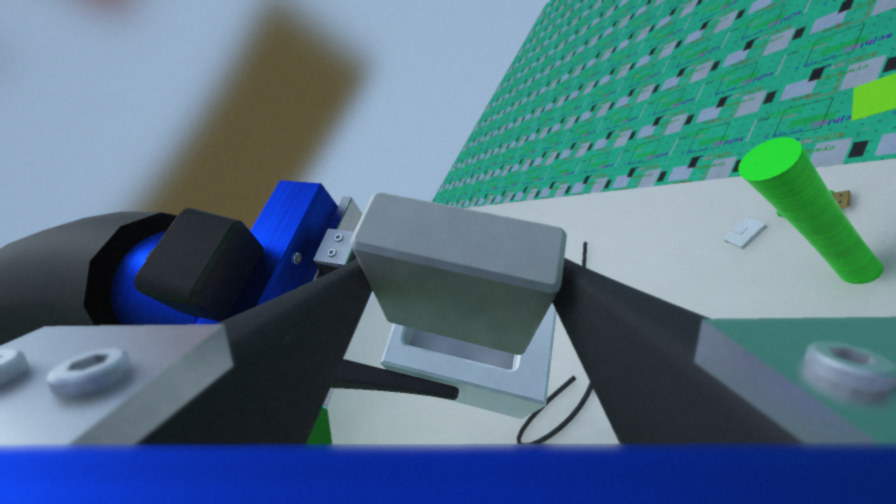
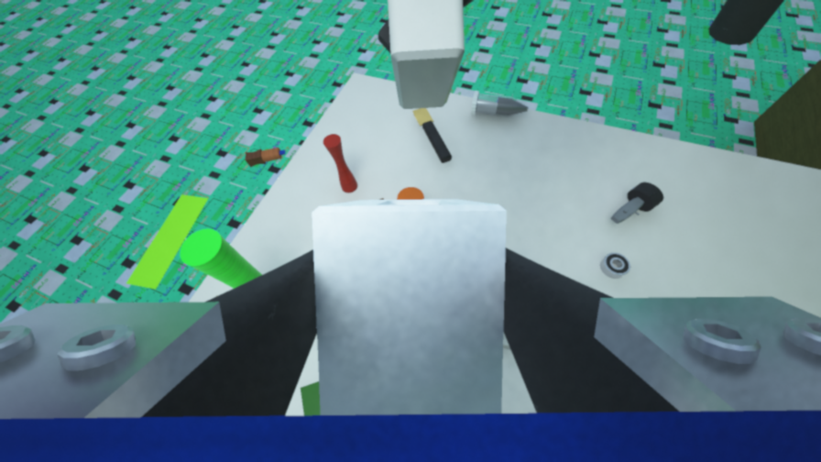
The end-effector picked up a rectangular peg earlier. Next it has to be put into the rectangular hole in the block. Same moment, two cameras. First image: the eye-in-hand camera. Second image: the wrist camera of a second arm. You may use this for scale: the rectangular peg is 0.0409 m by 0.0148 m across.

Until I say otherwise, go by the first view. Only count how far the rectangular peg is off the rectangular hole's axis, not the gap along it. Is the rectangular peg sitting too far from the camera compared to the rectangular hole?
No

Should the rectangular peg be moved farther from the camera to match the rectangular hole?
Yes

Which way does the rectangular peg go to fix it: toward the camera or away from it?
Away from the camera, 2 mm.

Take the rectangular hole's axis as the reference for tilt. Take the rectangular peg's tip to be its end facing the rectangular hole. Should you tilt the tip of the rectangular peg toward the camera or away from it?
away

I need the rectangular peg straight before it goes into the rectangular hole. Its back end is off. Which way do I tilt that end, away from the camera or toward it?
Toward the camera.

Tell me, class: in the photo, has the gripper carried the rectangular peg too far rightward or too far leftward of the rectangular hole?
It has carried it too far leftward.

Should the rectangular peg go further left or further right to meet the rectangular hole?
right

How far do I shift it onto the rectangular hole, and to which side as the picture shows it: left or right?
1 mm to the right

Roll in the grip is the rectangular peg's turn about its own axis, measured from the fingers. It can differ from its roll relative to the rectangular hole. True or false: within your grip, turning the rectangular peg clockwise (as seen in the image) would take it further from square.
True
